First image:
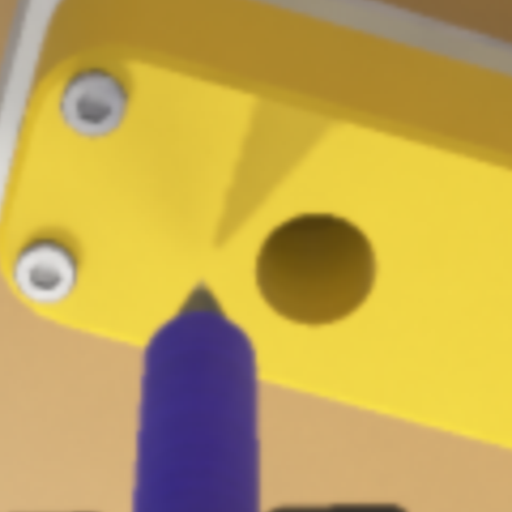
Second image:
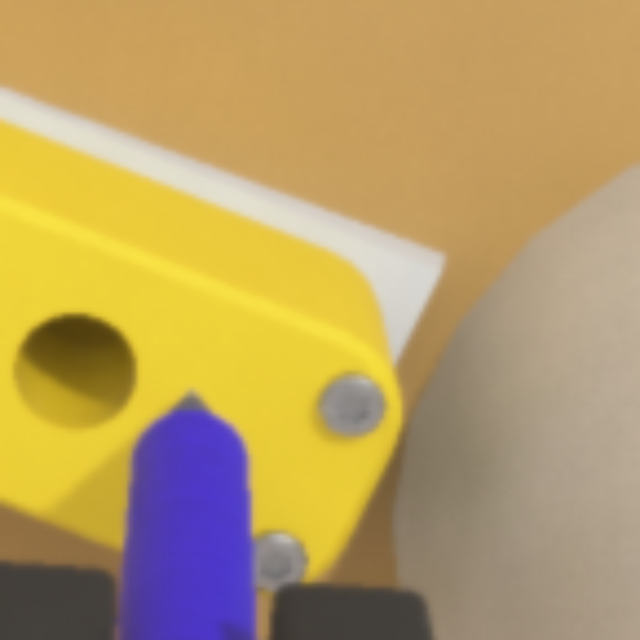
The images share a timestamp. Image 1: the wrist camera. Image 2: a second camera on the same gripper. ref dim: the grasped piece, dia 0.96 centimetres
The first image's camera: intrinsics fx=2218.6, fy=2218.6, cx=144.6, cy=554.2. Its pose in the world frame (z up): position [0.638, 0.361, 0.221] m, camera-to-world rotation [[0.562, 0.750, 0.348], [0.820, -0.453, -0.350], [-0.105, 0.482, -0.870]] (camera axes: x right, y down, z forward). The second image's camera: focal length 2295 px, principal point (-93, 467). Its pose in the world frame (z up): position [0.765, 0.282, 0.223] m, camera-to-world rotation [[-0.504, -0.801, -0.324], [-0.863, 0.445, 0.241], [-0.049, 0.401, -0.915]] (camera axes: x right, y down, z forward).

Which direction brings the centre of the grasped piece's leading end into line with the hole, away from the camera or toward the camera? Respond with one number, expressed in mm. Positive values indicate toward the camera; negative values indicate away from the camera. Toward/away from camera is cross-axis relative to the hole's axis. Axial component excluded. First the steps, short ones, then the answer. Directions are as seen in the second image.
The second image: leading end at (191, 394), hole at (75, 372)
The first image: leading end at (201, 284), hole at (315, 269)
Let g be the gap along the axis, d the offset away from the second image's camera, and s the offset to the right in the second image
s ≈ 10.4 mm
In the second image it looks 0.4 mm out along the axis: 0.34 g + 0.94 d - 0.07 s = 0.4
In the first image it looks 0.3 mm out along the axis: 0.39 g - 0.92 d - 0.08 s = 0.3
Solving: g = 3.1 mm, d = 0.1 mm
=> 0.1
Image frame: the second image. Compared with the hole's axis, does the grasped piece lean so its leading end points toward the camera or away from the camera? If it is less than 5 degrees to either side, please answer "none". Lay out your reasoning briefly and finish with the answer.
If it were straight, the grasped piece would be seen about 20° from end-on
It's seen about 20° from end-on
Its tail end leans 20 - 20 = 0°
=> none
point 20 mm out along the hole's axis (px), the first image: (324, 363)
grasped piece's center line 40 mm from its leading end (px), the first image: (196, 497)
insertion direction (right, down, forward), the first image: [0.03, -0.50, 0.86]
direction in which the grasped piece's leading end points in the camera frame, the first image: [0.03, -0.50, 0.86]
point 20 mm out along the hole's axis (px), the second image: (62, 454)
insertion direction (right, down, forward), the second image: [0.12, -0.37, 0.92]
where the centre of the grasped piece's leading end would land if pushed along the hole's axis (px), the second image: (191, 382)
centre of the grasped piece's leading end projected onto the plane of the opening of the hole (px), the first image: (201, 271)
